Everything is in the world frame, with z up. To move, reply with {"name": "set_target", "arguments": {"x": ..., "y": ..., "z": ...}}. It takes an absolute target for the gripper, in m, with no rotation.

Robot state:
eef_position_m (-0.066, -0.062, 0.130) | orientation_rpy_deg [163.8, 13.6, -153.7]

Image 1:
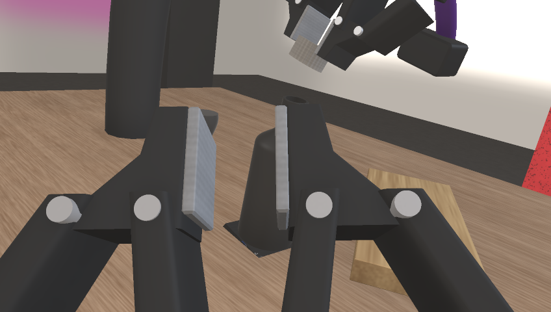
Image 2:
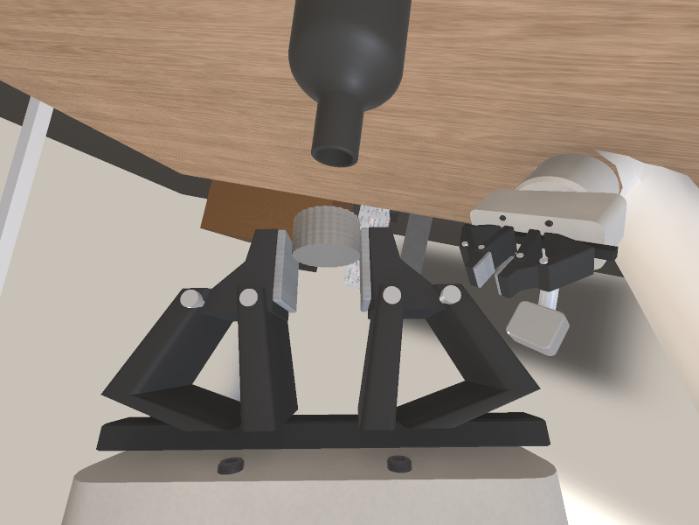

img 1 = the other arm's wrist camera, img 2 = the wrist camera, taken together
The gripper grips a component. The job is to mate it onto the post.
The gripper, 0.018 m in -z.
{"name": "set_target", "arguments": {"x": -0.066, "y": -0.062, "z": 0.112}}
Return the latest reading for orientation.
[163.8, 13.6, -153.7]
